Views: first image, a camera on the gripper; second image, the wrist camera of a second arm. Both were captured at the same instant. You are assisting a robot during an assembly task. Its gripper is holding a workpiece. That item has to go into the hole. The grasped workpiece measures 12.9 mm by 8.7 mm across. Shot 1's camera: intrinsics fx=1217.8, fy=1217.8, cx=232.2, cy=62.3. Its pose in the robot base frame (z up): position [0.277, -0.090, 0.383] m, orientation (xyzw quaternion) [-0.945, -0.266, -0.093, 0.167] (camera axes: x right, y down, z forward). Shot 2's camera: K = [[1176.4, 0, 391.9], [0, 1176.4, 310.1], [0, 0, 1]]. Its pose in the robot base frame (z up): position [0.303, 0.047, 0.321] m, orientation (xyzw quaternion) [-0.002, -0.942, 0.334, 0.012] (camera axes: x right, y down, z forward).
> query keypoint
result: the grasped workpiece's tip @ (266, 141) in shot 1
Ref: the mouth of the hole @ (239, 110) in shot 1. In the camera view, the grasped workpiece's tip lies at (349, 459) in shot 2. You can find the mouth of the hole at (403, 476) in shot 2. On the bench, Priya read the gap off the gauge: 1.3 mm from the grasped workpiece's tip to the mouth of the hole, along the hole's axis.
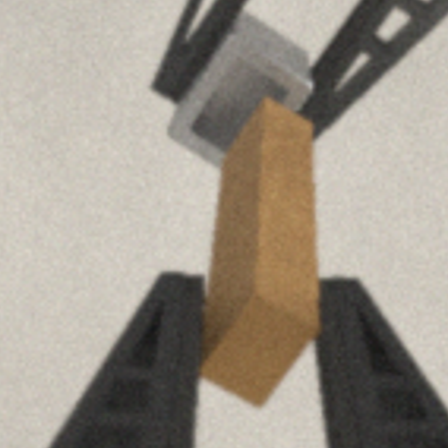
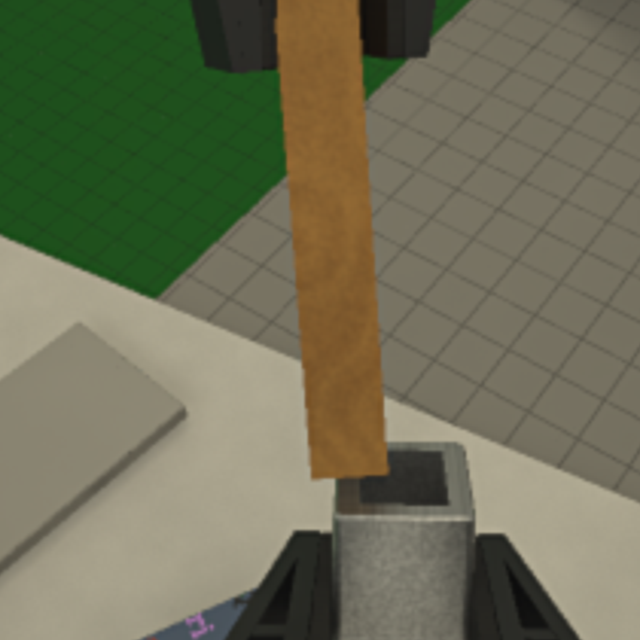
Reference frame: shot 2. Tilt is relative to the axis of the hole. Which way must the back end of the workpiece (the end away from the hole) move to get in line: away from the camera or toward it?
Toward it
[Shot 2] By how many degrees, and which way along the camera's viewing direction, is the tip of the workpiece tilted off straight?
7.9° toward the camera
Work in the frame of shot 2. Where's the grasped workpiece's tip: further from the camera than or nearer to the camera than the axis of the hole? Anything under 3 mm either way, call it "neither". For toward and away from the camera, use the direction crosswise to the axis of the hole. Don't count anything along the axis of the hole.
neither
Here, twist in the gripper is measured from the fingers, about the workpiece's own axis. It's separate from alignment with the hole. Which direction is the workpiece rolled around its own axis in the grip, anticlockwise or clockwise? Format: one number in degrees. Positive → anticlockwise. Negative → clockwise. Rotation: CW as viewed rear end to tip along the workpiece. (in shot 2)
-29.7
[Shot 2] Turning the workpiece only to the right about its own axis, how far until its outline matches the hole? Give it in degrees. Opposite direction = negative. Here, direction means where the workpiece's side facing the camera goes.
-1.8
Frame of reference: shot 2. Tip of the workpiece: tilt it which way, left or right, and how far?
4.7° to the left
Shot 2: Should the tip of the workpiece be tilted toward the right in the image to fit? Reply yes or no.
no
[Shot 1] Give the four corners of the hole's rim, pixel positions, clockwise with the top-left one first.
(237, 56), (290, 91), (240, 163), (188, 129)
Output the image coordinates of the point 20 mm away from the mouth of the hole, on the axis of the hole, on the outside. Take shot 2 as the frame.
(407, 314)
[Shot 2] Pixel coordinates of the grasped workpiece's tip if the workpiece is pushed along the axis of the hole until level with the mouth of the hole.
(349, 469)
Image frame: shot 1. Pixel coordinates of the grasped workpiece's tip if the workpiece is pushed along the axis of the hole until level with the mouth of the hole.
(267, 139)
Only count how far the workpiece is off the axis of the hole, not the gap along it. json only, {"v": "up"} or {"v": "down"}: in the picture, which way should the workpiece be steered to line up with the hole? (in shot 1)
{"v": "up"}
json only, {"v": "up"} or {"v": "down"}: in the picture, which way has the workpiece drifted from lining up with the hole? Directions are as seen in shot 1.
{"v": "down"}
